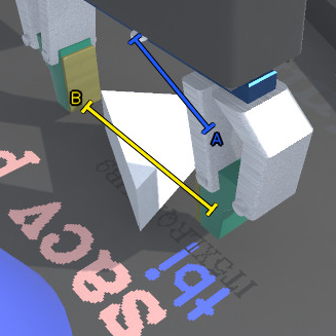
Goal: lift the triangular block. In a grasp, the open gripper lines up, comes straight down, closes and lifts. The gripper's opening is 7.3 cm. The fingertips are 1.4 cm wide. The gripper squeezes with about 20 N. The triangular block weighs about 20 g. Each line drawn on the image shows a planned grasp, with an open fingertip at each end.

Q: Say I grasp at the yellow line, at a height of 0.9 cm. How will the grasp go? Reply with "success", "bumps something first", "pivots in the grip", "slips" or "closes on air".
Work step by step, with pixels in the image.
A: Open fingertips: [86, 106] and [211, 209]
Way in: clear.
The fingers overlap it by 1.0 cm from their tips.
Width at the pads: 4.7 cm
Once gripped, the pads press on it about 10° from head-on.
Weight: about 20 g
Center of mass: [155, 142], 0.7 cm horizontally from the middle of where it's gripped
The pads can hold that.
Answer: success
